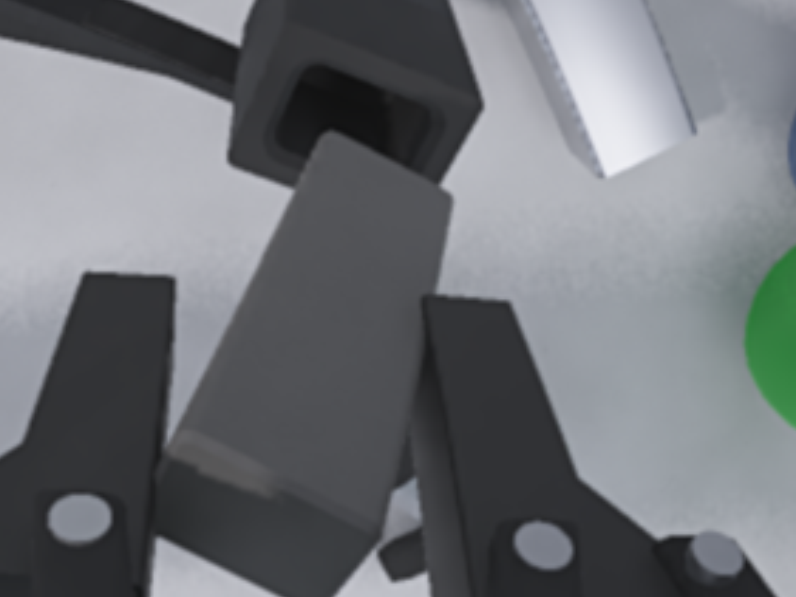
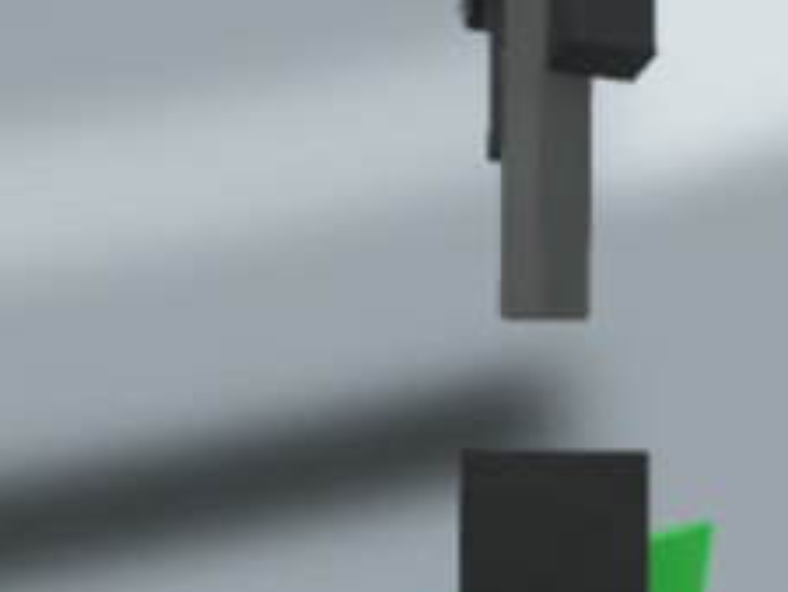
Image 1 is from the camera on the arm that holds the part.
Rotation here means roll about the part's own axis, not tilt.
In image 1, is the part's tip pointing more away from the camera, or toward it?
away
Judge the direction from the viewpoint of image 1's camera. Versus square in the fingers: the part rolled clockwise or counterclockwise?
clockwise
